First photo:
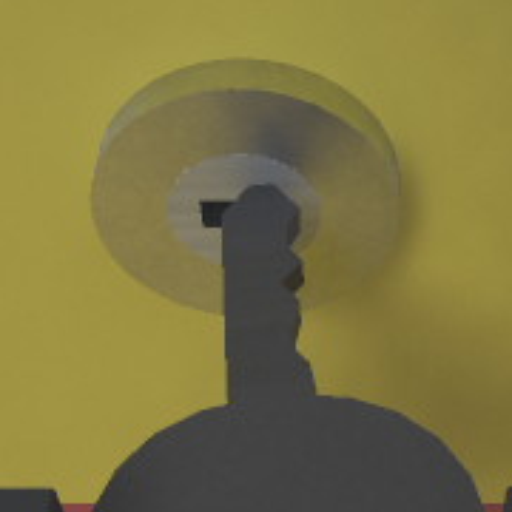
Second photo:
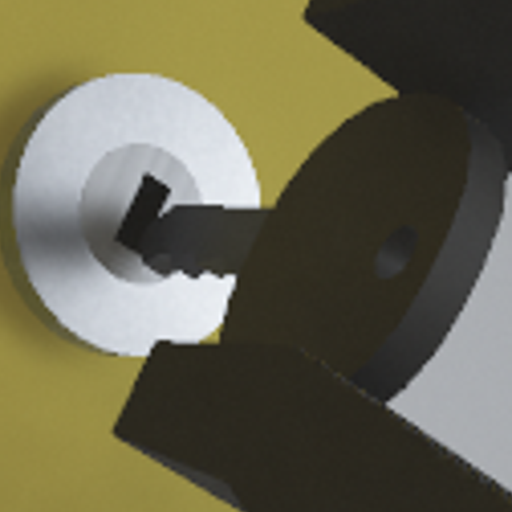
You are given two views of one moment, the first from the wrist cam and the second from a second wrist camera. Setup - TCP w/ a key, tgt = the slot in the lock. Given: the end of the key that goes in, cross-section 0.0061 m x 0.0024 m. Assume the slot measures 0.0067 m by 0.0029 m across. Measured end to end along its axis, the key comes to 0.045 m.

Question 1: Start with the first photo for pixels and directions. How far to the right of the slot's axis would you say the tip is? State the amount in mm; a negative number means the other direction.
1.3
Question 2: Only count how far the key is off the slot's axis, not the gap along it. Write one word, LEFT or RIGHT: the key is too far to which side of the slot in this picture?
RIGHT
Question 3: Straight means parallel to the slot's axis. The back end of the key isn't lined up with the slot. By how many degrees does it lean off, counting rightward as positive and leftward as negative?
+6.2°
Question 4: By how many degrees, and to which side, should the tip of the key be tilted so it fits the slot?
6.2° to the right
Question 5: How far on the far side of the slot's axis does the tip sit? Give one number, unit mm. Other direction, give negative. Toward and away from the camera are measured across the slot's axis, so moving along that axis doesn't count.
-2.2
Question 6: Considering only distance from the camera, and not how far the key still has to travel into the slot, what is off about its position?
It is too close to the camera
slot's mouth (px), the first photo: [243, 213]
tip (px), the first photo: [262, 196]
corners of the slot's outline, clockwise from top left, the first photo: [199, 200], [284, 198], [287, 226], [203, 227]
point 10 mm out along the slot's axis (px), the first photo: [232, 305]
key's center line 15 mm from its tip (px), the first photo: [271, 342]
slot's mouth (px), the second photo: [142, 213]
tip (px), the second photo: [154, 241]
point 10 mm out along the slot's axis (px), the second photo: [200, 205]
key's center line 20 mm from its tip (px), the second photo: [264, 251]
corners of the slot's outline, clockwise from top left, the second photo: [145, 171], [171, 189], [140, 256], [113, 239]
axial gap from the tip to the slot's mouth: 0.3 mm
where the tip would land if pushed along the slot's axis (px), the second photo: [153, 241]
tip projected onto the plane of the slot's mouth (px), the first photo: [262, 193]
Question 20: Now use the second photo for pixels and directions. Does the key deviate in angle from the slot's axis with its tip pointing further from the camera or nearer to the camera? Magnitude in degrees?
4.3° further
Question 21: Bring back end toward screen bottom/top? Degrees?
Toward screen top, 4.4°
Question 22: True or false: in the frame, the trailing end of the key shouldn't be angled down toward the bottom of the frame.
True
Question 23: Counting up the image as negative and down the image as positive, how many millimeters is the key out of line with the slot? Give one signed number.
+2.5 mm
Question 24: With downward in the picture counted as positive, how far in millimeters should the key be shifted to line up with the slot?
-2.5 mm
